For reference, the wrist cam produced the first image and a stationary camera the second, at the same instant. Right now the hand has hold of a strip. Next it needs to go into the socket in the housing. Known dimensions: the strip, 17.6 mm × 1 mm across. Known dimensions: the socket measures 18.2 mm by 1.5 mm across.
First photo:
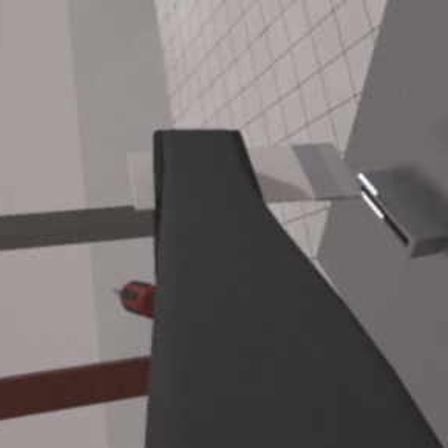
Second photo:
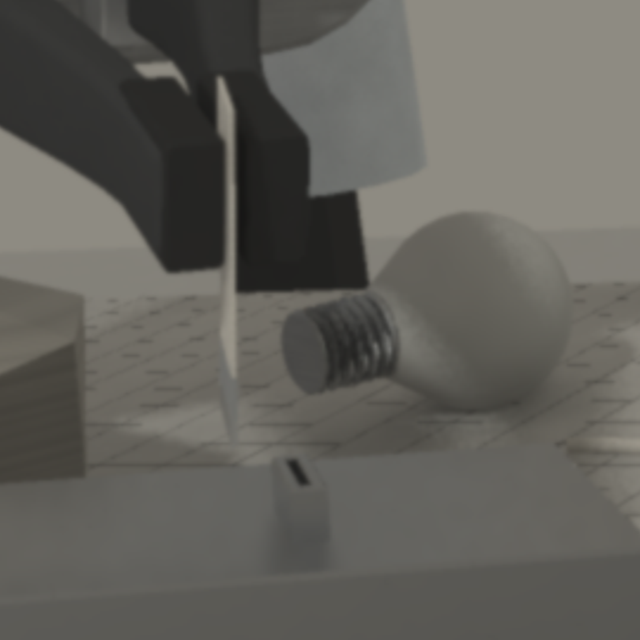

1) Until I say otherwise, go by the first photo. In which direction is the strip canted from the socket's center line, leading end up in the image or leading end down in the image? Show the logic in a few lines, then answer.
Leading end at [346, 169]
30 mm back along its center line: [211, 176]
If it were straight, that would be at [218, 187]
The difference has a component of 12.9 px up in the image
At about 4.81 px/mm, that's 12.9 / 4.81 = 2.7 mm
Its rear end leans asin(2.7 / 30) = 5° that way, so its leading end points down in the image
=> Down
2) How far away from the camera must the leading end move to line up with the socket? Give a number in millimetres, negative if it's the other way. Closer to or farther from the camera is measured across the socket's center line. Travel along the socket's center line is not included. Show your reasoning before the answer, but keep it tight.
The first photo: leading end at [346, 169], socket at [382, 213]
The second photo: leading end at [229, 425], socket at [299, 471]
Let g be the gap along the axis, d the offset away from the first photo's camera, and s the offset downward in the first photo
s ≈ -10.7 mm
In the first photo it looks 4.8 mm out along the axis: 0.84 g + 0.55 d + 0.02 s = 4.8
In the second photo it looks -9.4 mm across the axis (right is positive): 0.79 d + 0.62 s = -9.4
Solving: g = 8.3 mm, d = -3.5 mm
=> +3.5
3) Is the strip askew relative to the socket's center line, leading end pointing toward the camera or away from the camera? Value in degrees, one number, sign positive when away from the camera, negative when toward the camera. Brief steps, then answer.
If it were straight, the strip would be seen about 59° from end-on
It's seen about 66° from end-on
Its rear end leans 66 - 59 = 7° away from the camera, so its leading end points toward the camera
=> -7
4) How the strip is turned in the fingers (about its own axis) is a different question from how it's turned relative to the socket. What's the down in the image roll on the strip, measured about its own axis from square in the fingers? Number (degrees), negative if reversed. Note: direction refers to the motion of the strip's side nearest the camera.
+11
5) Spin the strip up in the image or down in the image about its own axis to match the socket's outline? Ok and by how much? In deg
Up, 1°
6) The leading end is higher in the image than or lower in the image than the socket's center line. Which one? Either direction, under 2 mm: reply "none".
Higher
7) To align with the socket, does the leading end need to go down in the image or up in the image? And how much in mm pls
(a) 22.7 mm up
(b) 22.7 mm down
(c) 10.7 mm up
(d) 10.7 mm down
d
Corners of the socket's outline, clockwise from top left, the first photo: [361, 185], [408, 240], [406, 245], [359, 190]
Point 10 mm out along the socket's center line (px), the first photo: [342, 220]
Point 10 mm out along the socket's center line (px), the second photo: [295, 401]
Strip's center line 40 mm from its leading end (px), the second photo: [225, 145]
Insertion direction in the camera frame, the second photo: [0.05, 0.99, 0.16]
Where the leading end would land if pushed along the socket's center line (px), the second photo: [232, 484]
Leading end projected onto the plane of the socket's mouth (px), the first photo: [380, 164]
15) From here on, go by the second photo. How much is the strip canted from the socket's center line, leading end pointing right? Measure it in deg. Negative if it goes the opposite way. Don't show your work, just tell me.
-2
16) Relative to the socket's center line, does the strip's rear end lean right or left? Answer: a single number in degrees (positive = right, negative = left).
+2
